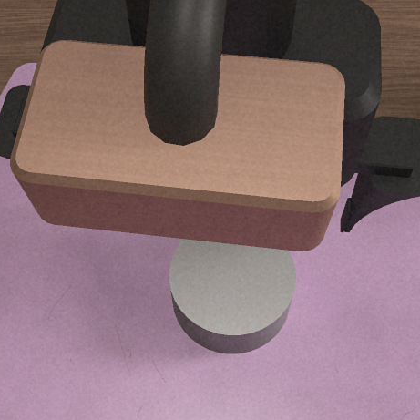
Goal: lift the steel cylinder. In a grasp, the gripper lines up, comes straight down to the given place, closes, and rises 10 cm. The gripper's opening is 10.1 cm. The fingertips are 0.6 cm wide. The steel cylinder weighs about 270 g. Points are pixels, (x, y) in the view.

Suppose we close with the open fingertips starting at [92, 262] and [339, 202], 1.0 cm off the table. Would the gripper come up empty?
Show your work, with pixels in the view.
Way in: clear.
The fingers overlap it by 1.2 cm from their tips.
They meet a corner or a slope.
That's too steep for friction to hold.
Answer: Yes.
